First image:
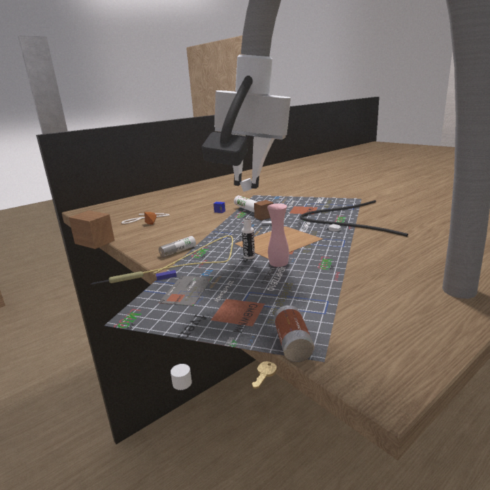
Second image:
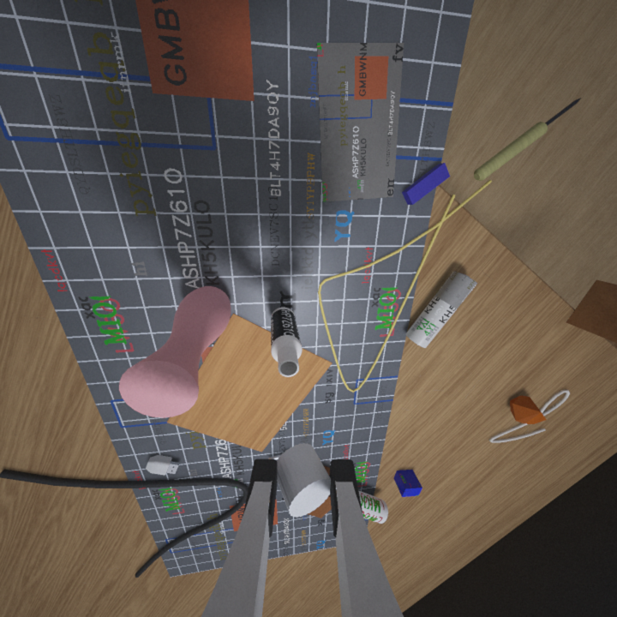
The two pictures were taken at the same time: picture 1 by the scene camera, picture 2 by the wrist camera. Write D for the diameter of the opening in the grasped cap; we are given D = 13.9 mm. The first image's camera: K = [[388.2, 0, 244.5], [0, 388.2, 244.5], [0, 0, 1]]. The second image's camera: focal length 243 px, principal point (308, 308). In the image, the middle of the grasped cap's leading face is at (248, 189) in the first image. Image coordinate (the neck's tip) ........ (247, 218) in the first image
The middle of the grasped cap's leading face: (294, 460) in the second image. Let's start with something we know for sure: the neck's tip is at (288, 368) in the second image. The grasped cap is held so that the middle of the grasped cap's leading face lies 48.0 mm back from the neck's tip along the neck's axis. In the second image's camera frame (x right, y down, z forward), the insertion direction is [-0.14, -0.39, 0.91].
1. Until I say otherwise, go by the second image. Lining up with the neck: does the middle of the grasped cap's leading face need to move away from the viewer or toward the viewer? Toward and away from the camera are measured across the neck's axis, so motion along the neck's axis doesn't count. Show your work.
The second image: leading end at (294, 460), neck at (288, 368)
The first image: leading end at (248, 189), neck at (247, 218)
Let g be the gap along the axis, d the offset away from the second image's camera, and s the offset to the right in the second image
s ≈ -2.0 mm
In the second image it looks 39.8 mm out along the axis: 0.61 g + 0.8 d + 0.01 s = 39.8
In the first image it looks 49.4 mm out along the axis: 0.95 g + 0.3 d + 0.09 s = 49.4
Solving: g = 48.0 mm, d = 13.1 mm
So: toward
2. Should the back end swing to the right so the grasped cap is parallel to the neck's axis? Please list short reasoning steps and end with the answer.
Leading end at (294, 460)
10 mm back along its center line: (304, 481)
If it were straight, that would be at (296, 483)
The difference has a component of 7.8 px to the right
At about 2.45 px/mm, that's 7.8 / 2.45 = 3.2 mm
Its back end leans asin(3.2 / 10) = 19° that way, so its leading end points to the left
So: no
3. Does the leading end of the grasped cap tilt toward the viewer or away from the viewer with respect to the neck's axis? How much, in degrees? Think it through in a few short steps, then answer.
Leading end at (294, 460)
10 mm back along its center line: (304, 481)
If it were straight, that would be at (296, 483)
The difference has a component of 0.7 px away from the viewer
At about 1.52 px/mm, that's 0.7 / 1.52 = 0.5 mm
Its back end leans asin(0.5 / 10) = 3° that way, so its leading end points toward the viewer
So: toward, 3°
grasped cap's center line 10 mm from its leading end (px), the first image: (246, 184)
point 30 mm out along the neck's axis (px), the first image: (246, 202)
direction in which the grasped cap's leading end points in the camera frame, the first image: [0.35, 0.91, 0.24]
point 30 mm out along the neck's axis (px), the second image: (293, 406)
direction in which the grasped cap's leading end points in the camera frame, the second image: [-0.45, -0.38, 0.81]
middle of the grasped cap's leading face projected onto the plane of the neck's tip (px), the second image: (287, 386)
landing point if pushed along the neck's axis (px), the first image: (250, 216)
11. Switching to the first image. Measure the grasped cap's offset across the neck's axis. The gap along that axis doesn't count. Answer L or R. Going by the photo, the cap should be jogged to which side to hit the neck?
L
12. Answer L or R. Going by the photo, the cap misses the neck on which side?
R
